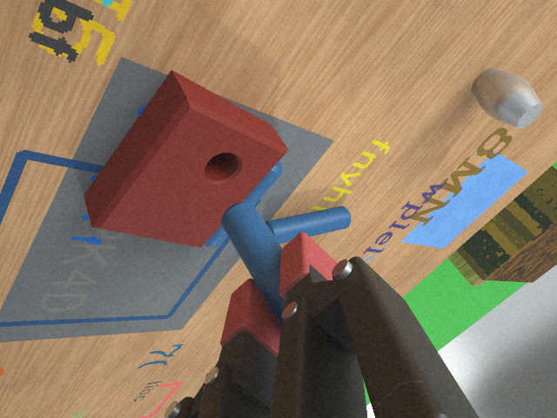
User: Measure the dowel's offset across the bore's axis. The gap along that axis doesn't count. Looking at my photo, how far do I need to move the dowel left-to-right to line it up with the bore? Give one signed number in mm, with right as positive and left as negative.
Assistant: +3.2 mm

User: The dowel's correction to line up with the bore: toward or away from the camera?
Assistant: Toward

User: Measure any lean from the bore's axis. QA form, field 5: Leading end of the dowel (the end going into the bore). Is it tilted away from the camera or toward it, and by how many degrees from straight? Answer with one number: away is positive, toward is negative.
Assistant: -6.3°

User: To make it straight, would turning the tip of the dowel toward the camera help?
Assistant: No

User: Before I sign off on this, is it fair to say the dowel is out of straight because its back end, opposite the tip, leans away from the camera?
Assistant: Yes

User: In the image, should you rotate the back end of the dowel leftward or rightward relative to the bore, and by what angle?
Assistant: Leftward, 3.3°

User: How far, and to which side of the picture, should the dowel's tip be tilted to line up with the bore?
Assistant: 3.3° to the right
